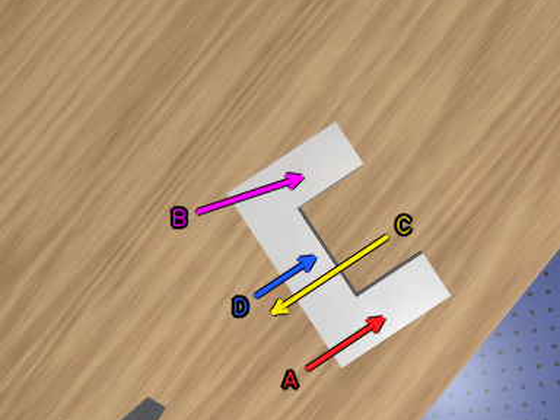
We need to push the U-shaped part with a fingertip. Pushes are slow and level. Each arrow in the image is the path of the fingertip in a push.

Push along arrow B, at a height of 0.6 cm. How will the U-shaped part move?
It slides, and turns clockwise by about 30° (seen from above).
